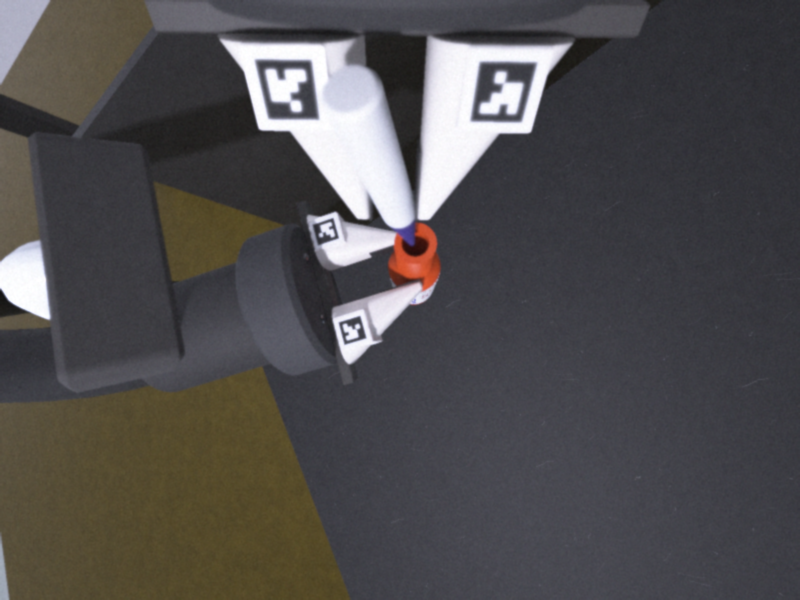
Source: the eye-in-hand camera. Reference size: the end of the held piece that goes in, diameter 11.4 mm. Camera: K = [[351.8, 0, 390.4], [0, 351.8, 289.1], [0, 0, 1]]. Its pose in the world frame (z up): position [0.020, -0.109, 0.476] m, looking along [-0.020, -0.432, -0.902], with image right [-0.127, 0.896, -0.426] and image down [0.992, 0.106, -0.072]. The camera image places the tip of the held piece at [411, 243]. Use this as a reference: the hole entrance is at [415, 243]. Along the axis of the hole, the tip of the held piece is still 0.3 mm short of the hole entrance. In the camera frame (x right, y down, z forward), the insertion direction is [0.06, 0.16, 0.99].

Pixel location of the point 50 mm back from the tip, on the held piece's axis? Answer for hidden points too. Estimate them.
[392, 194]

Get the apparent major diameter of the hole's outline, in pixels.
28 px

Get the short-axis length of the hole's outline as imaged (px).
27 px

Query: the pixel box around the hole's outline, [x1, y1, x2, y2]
[401, 229, 429, 256]

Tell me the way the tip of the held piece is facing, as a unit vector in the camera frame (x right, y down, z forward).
[0.18, 0.16, 0.97]

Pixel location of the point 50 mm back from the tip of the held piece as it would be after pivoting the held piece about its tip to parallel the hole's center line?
[412, 195]

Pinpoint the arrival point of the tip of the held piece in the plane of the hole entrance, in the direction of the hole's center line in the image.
[411, 243]

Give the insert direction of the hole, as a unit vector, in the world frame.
[0.13, -0.36, -0.92]

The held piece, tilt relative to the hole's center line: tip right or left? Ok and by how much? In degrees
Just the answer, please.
right, 7°

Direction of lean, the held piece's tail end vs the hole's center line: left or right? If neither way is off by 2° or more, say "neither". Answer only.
left

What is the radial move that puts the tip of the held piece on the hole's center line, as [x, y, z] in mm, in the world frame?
[-0.2, 1.3, -0.5]

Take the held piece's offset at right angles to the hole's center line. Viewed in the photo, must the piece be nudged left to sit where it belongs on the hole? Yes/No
No

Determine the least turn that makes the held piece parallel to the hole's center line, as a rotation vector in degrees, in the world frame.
[-7, -1, -1]
